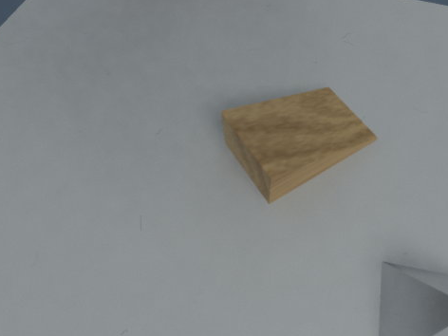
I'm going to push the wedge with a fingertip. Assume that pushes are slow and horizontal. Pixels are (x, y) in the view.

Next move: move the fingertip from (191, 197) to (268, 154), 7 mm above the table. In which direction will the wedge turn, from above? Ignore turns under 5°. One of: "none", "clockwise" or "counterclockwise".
none

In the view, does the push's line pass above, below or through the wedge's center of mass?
Through it

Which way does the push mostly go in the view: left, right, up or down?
right
